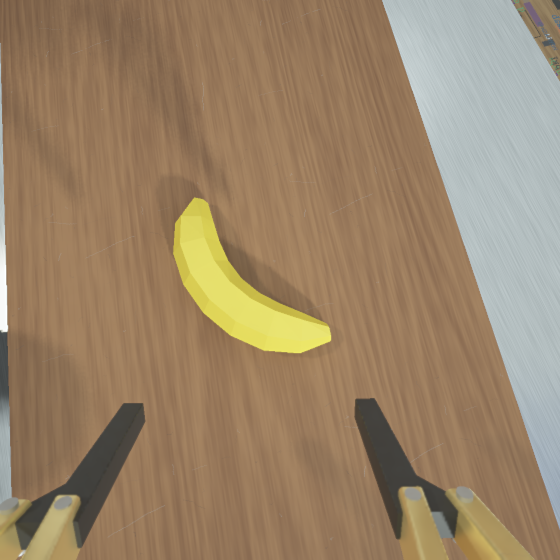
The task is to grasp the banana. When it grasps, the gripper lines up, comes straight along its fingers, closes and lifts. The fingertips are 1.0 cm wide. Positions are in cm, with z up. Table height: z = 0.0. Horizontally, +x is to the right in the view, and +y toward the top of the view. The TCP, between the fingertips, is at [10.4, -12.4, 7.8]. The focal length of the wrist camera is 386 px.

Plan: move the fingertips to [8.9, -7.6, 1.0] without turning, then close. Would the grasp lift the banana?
No.
